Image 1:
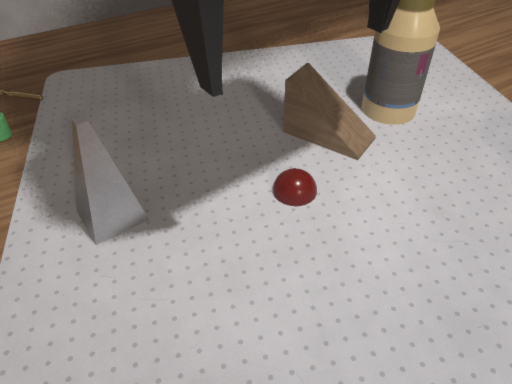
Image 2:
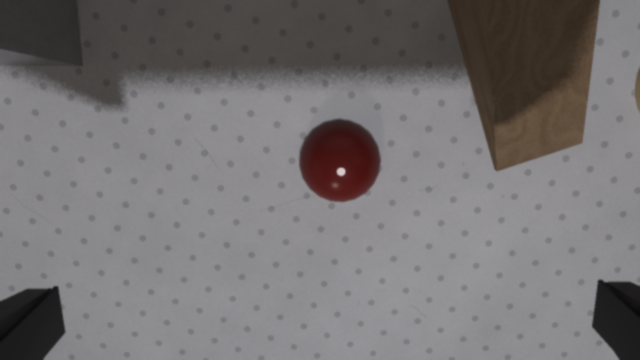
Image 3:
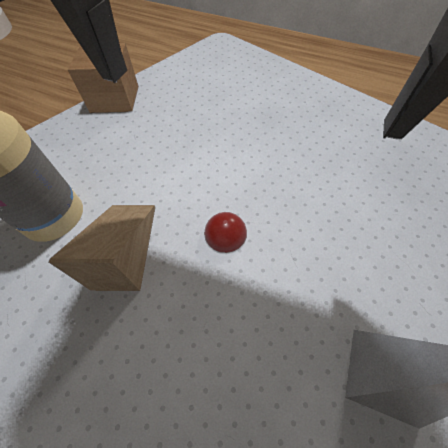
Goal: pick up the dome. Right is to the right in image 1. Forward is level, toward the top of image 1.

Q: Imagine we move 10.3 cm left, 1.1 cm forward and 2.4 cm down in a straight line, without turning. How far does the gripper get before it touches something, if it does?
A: All the way
